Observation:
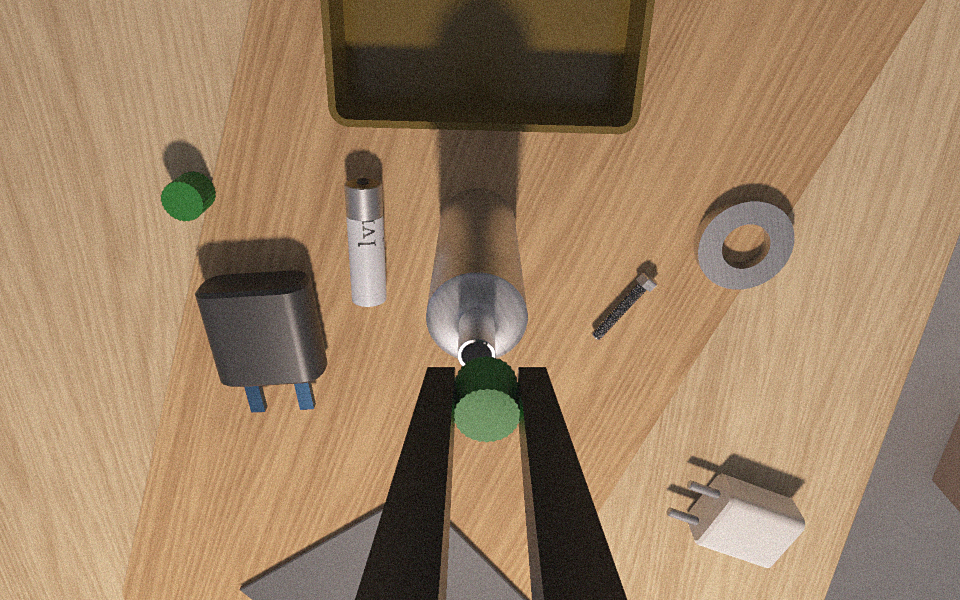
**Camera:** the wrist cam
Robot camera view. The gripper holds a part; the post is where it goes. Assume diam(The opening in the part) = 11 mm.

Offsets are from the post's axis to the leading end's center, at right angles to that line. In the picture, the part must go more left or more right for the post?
More left

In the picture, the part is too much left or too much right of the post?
Too much right

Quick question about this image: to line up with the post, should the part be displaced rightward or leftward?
It should be displaced leftward.
